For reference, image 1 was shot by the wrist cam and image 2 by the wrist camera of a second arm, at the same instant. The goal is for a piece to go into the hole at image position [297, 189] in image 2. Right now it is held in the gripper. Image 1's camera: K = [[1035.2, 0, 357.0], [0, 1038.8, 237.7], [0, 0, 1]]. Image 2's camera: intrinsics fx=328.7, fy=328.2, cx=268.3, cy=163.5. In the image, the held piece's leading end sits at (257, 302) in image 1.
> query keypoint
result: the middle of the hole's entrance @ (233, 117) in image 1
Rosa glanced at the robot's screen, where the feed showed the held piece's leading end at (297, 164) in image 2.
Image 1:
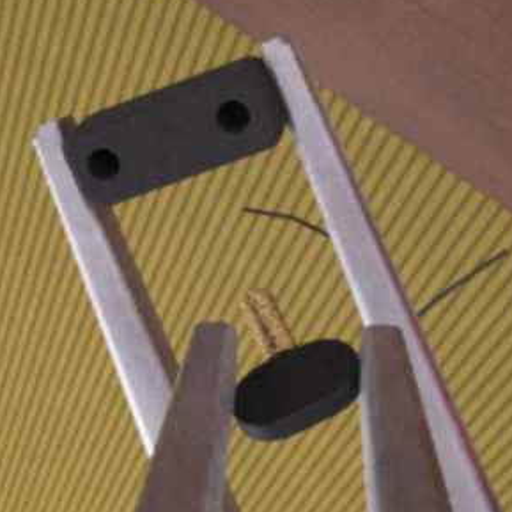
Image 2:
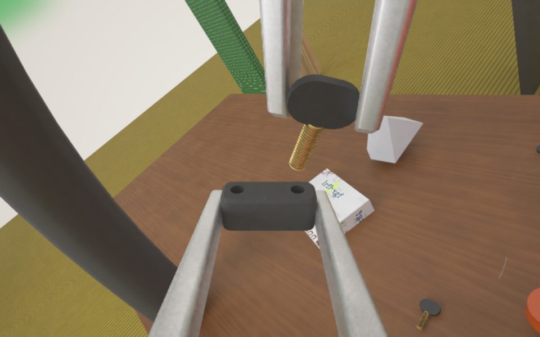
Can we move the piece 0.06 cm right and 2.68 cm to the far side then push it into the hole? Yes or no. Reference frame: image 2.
No. Swing the piece's tail end 15° left and 14° to the far side, pivoting on its tip. Then make that move, and guide it straight in.
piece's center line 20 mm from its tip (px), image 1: (287, 367)
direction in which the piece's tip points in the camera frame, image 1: [-0.32, -0.46, 0.83]
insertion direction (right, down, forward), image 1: [-0.01, -0.32, 0.95]
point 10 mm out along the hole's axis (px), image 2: (298, 170)
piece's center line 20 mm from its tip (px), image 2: (317, 118)
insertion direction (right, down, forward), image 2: [0.00, 0.86, 0.50]
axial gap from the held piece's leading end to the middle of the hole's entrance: 2.82 cm
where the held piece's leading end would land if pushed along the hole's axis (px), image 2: (294, 229)
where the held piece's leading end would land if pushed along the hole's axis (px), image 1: (268, 247)
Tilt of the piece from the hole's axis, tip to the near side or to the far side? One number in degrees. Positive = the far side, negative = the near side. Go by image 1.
-4
